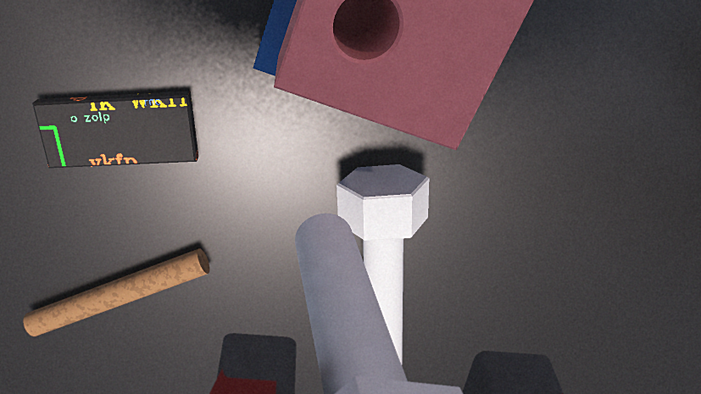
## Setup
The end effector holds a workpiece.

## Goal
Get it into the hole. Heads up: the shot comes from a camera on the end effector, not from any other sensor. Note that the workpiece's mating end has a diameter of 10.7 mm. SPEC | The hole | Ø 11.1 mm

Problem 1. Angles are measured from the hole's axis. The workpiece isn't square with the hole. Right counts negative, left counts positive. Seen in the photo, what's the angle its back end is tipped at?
-5.6°

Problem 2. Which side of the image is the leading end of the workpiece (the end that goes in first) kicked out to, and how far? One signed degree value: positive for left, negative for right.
5.6°

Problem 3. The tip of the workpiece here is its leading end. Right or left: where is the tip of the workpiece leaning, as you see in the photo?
left

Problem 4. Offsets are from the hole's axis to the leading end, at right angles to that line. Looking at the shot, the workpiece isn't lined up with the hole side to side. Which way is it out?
Left

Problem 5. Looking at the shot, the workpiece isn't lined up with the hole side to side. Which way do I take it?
Right

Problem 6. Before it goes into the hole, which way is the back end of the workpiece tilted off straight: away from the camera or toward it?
The back end is tilted 2.4° away from the camera.

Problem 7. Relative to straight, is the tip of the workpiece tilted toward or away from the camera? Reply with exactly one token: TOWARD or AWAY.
TOWARD

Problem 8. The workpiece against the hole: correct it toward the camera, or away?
toward the camera

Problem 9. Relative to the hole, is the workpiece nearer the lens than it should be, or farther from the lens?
Farther
